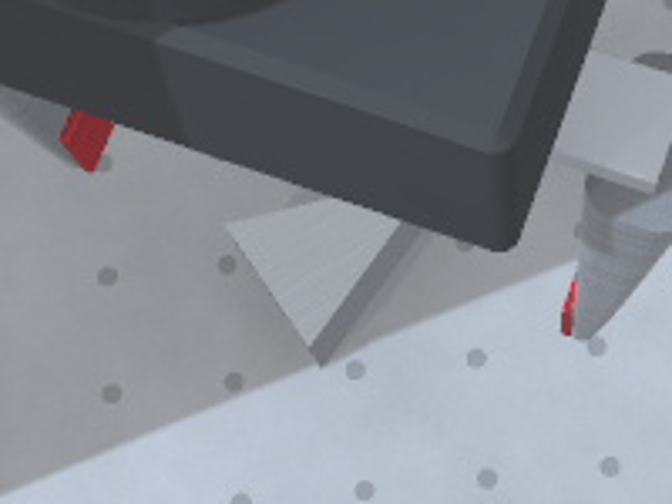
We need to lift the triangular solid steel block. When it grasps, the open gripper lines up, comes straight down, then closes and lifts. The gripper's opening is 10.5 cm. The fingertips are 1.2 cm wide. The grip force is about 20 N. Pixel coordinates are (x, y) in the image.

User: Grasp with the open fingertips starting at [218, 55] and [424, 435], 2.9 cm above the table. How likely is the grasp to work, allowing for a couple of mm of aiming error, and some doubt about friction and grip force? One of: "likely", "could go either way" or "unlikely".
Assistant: unlikely
